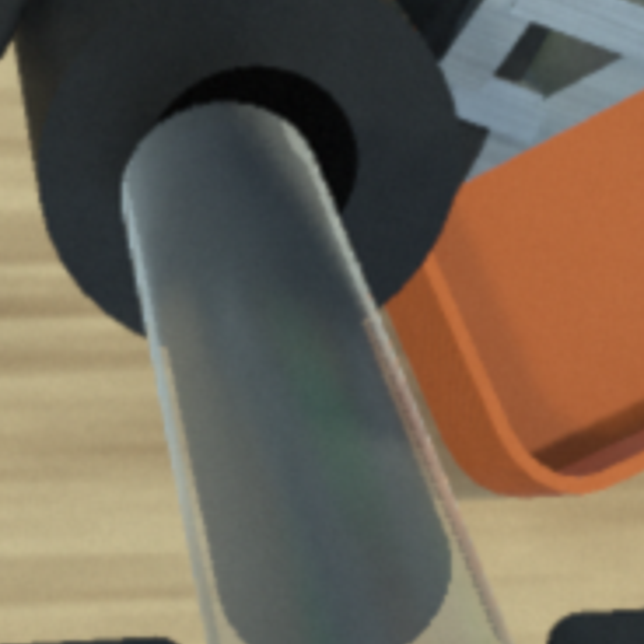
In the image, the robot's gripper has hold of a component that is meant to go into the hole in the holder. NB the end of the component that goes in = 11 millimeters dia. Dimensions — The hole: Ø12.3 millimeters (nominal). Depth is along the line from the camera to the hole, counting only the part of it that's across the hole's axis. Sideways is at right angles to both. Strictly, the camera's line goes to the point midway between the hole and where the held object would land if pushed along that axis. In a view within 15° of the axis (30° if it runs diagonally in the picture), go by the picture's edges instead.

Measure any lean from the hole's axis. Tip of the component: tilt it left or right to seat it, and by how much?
Left by 2°
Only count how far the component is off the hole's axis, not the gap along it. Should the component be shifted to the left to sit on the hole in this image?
No
